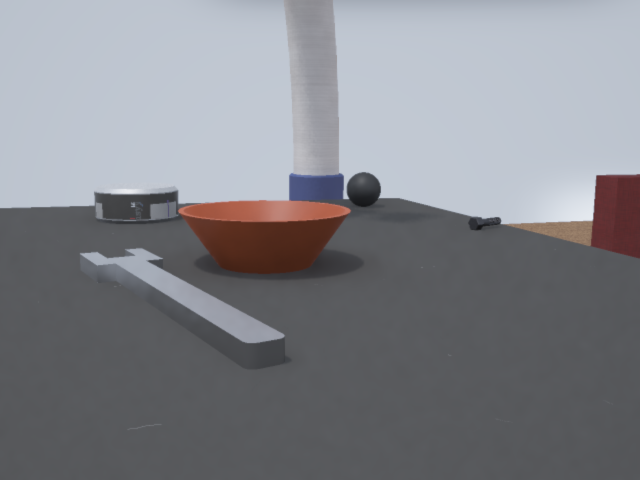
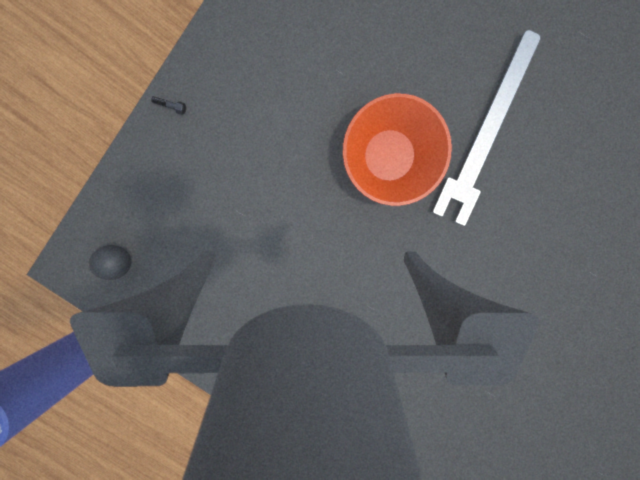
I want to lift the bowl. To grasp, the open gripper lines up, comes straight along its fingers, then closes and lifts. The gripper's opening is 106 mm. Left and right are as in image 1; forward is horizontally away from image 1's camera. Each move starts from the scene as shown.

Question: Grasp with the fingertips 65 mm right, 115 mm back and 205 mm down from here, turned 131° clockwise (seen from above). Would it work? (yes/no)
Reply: no

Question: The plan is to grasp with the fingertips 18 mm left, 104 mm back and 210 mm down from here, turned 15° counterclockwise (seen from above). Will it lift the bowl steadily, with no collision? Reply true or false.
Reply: false

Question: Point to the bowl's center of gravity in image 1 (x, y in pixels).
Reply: [265, 240]
